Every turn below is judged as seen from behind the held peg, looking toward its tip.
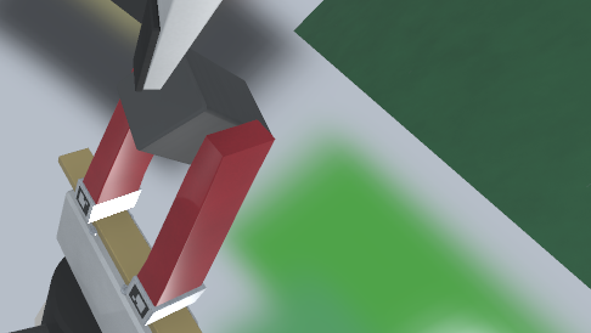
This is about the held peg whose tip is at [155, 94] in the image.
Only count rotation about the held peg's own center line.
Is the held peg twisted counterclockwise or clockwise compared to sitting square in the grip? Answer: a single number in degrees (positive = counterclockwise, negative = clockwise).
+15

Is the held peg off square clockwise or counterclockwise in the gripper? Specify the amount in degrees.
15° counterclockwise
